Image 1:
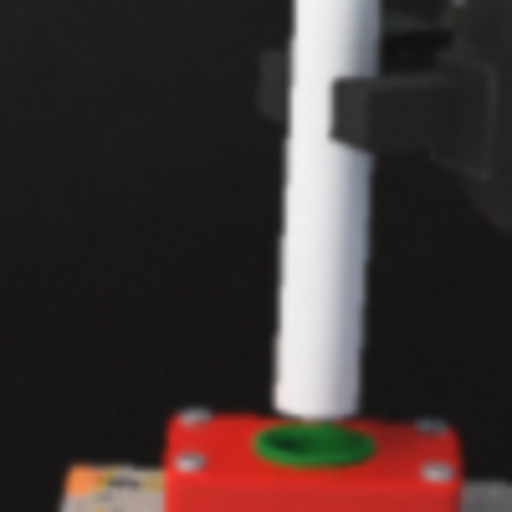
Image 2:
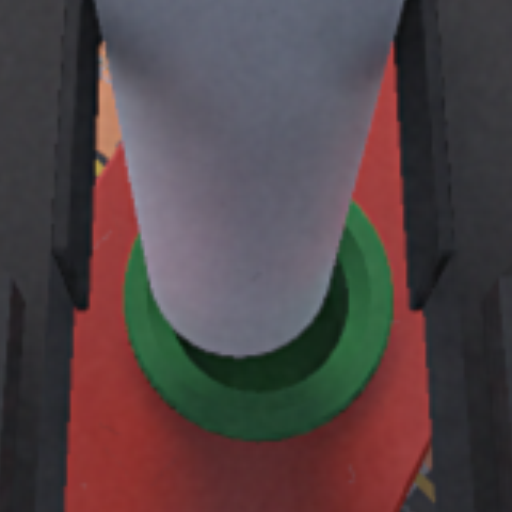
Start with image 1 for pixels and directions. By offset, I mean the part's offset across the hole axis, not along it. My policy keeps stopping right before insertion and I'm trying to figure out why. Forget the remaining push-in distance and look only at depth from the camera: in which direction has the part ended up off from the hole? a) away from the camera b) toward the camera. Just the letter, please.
b
